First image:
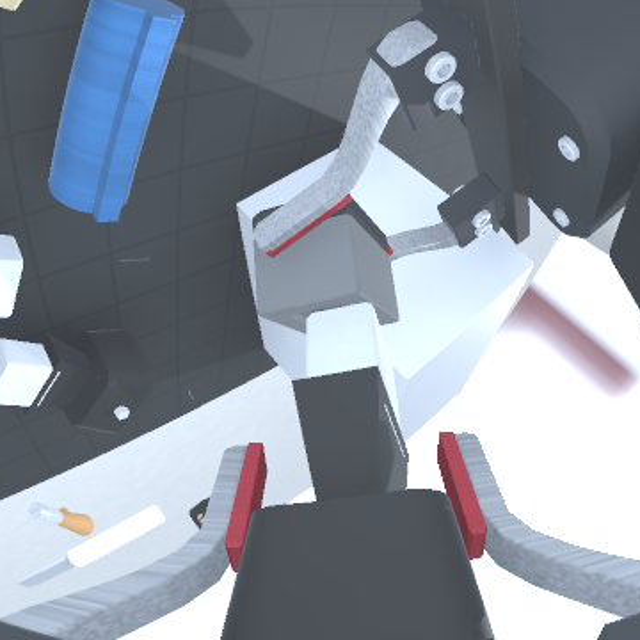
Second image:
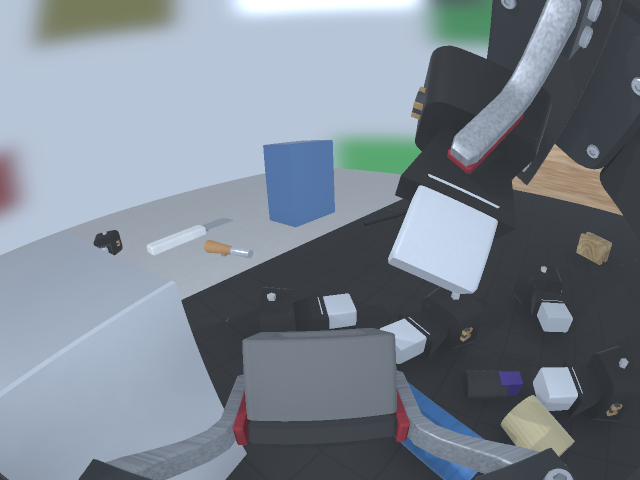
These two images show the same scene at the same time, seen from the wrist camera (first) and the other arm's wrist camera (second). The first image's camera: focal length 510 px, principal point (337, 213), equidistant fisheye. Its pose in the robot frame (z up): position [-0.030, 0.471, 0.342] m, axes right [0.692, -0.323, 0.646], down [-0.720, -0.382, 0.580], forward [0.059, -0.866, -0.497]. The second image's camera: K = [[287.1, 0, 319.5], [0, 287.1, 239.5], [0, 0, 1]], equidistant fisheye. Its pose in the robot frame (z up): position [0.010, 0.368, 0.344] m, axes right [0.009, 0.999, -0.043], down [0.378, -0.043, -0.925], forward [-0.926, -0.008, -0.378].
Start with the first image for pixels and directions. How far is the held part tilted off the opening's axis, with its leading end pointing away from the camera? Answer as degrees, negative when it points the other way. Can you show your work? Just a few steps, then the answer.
If it were straight, the held part would be seen about 79° from end-on
It's seen about 51° from end-on
Its rear end leans 79 - 51 = 28° nearer to the camera, so its leading end points further from the camera
Answer: 28
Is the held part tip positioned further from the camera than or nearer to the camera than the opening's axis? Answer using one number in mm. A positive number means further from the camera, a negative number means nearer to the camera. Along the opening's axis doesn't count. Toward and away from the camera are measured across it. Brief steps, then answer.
The first image: leading end at (352, 342), opening at (334, 319)
The second image: leading end at (429, 277), opening at (317, 334)
Let g be the gap along the axis, d the offset away from the first image's camera, and s the offset to the right in the first image
s ≈ 2.8 mm
In the first image it looks 4.2 mm out along the axis: 0.97 g + 0.24 d = 4.2
In the second image it looks 23.3 mm across the axis (right is positive): -0.95 d - 0.32 s = 23.3
Solving: g = 10.6 mm, d = -25.5 mm
Answer: -25.5
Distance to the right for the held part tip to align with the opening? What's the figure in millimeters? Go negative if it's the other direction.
-2.8
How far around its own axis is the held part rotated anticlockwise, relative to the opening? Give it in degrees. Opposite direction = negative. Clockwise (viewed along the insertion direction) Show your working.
Across its leading end, its midline runs from (322, 347) to (382, 336)
Matched to the opening, that would run from (324, 350) to (380, 333)
So it's rolled about 10° clockwise
Answer: -10
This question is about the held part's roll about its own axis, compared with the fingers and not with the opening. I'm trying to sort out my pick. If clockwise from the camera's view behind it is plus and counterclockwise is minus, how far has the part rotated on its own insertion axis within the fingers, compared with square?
-12°
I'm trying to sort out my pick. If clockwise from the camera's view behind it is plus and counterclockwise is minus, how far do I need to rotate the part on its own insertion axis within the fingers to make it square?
12°
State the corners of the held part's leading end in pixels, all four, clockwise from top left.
(307, 313), (371, 301), (391, 366), (335, 376)
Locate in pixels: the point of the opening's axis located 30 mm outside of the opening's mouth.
(350, 455)
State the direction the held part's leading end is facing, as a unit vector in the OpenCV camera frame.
[-0.03, -0.59, 0.81]
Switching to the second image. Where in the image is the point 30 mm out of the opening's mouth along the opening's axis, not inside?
(313, 209)
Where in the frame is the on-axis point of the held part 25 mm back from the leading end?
(464, 175)
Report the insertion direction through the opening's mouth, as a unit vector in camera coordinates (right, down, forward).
[0.04, 0.97, -0.24]
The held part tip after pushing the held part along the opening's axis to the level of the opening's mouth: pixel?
(432, 329)
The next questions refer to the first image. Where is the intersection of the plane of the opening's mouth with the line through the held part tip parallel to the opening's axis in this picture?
(344, 282)
